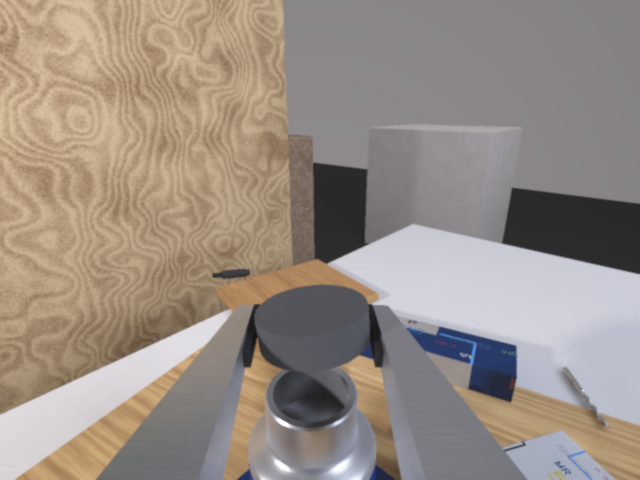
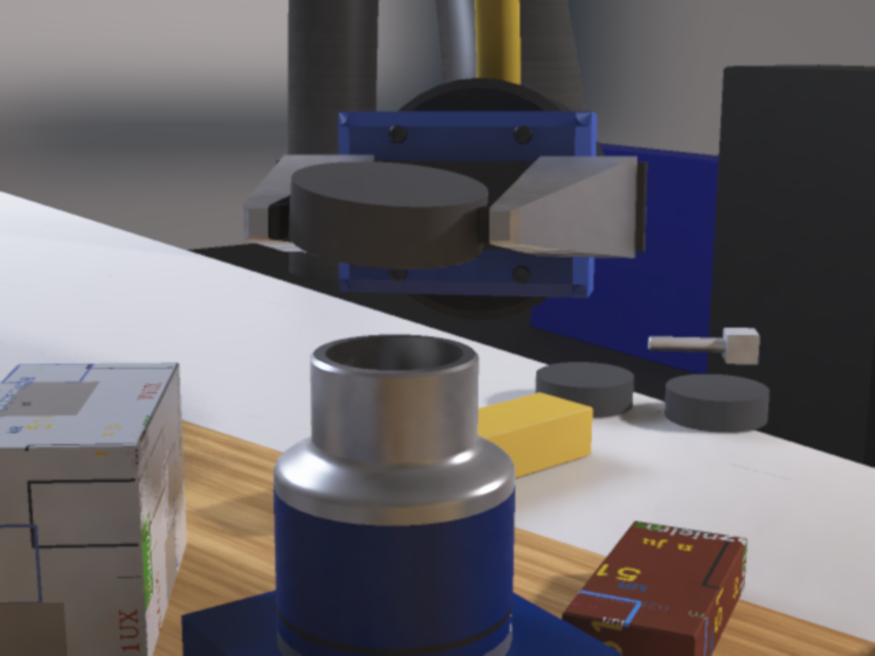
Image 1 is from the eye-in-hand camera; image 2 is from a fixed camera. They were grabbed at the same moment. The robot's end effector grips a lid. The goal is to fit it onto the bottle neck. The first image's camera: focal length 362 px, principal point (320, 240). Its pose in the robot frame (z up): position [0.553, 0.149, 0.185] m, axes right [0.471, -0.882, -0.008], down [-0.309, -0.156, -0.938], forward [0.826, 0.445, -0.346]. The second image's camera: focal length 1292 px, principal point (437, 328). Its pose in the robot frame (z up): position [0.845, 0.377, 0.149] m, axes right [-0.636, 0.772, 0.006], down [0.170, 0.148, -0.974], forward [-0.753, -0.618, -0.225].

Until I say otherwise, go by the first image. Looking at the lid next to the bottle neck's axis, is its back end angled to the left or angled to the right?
Left

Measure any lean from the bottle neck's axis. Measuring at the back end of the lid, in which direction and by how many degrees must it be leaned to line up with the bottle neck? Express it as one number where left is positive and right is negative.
-5.1°

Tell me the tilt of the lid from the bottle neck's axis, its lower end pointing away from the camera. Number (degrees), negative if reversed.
-5.0

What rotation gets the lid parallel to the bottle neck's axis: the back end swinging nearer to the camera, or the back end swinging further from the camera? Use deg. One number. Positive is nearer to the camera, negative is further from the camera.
+5.0

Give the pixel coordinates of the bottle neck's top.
(311, 390)

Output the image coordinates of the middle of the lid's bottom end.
(314, 338)

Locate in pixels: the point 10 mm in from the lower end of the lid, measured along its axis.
(311, 313)

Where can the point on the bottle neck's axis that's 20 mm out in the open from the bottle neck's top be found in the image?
(310, 347)

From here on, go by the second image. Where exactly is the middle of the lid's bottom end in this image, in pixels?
(385, 241)

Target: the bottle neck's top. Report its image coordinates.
(394, 352)

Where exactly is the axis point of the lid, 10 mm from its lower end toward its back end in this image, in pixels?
(389, 194)

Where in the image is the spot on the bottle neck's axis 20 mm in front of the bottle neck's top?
(394, 258)

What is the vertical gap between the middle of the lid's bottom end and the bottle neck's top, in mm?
23.5 mm

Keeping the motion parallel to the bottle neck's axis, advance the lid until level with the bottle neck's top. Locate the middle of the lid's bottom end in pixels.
(386, 352)

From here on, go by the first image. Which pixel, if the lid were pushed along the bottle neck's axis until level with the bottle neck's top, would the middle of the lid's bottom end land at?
(315, 390)
